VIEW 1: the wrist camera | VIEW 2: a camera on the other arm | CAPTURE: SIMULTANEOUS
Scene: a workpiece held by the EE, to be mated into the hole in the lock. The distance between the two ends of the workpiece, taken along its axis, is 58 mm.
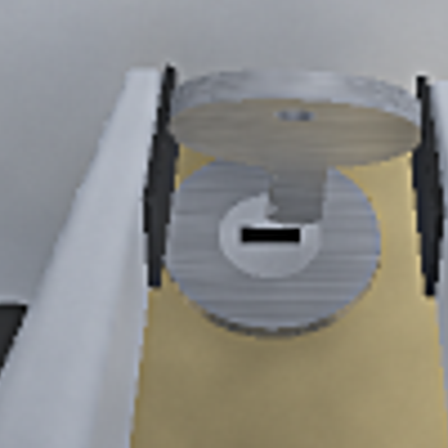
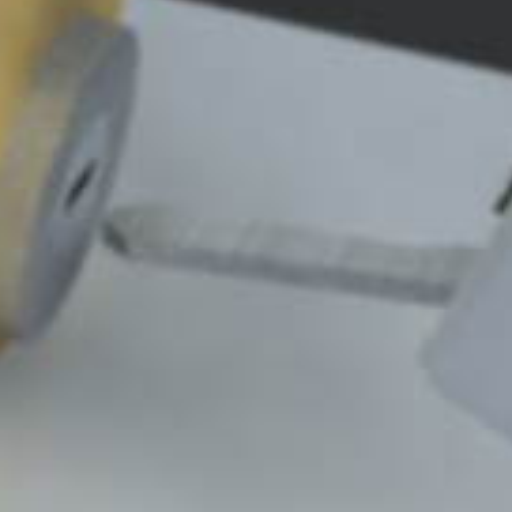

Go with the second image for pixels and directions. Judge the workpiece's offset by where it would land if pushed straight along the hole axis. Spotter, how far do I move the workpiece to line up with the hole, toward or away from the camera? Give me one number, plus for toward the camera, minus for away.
-2 mm

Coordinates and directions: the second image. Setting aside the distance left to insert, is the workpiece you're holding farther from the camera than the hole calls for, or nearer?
Nearer

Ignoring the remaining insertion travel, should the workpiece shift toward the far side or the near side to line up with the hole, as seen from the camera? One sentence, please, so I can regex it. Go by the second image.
It should shift toward the far side.

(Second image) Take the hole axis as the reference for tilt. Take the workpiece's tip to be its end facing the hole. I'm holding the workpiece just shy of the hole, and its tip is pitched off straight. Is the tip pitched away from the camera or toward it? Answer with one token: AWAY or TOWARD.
AWAY

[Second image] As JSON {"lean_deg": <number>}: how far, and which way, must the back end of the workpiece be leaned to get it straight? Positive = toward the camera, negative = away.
{"lean_deg": -5}

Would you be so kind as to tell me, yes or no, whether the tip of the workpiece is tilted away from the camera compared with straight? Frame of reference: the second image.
Yes

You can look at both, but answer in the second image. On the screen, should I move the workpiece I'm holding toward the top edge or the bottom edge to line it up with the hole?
top

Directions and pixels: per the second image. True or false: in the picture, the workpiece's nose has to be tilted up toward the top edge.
True
